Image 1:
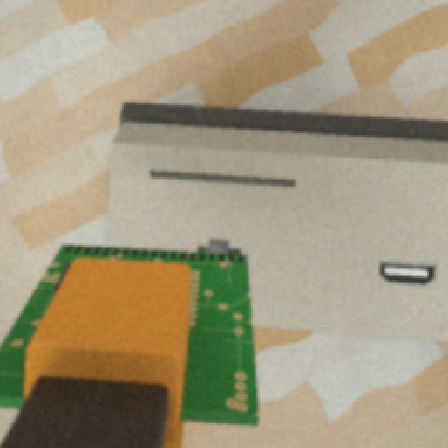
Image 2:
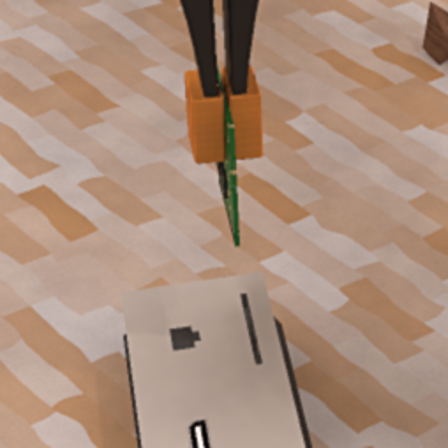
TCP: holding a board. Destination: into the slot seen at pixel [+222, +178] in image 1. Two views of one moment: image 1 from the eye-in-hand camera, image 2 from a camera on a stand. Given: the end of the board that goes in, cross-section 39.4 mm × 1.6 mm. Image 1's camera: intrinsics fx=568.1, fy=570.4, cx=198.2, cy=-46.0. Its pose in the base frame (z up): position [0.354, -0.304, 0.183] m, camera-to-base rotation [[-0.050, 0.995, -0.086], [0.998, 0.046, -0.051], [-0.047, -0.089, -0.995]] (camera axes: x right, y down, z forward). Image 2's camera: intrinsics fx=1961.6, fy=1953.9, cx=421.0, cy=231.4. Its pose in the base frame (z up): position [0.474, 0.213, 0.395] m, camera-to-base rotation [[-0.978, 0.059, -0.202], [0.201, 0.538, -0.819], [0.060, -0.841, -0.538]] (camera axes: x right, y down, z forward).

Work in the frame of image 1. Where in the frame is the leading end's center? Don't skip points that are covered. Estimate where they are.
(154, 252)
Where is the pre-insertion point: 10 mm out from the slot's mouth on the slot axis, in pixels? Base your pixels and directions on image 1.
(222, 194)
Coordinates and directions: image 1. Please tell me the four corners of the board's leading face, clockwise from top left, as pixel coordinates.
(63, 243), (246, 254), (246, 261), (63, 251)
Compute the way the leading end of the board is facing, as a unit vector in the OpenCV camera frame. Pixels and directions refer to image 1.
[0.05, 0.04, 1.00]
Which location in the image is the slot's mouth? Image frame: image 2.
(250, 328)
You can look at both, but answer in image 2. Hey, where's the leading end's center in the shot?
(229, 213)
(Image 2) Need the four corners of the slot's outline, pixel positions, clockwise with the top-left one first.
(239, 293), (246, 292), (262, 363), (255, 364)
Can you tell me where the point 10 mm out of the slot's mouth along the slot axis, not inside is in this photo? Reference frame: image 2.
(248, 303)
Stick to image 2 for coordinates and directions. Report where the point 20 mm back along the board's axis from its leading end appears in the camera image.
(226, 160)
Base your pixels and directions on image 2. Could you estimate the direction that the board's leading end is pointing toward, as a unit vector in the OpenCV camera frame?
[-0.01, 0.84, 0.55]
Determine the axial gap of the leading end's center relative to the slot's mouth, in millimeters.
35.9
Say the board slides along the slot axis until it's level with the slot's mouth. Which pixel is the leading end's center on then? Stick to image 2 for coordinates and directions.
(239, 304)
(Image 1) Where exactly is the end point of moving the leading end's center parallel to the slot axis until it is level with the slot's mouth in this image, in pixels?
(171, 183)
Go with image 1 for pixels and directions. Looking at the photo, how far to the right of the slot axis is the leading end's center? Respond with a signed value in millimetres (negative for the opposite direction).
-13.8
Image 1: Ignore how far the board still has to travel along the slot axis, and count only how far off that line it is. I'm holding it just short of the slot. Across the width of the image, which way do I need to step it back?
To the right.
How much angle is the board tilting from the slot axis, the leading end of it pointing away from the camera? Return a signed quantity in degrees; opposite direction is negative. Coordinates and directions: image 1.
3
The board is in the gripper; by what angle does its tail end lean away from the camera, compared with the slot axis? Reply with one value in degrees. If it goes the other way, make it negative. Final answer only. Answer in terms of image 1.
-3
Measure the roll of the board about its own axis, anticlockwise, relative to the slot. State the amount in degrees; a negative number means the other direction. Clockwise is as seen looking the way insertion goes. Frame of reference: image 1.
1
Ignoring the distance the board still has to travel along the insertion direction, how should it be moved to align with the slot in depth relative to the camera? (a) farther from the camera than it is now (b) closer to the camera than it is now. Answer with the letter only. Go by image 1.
b
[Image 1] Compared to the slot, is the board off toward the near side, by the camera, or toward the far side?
Toward the far side, 3.3 mm.
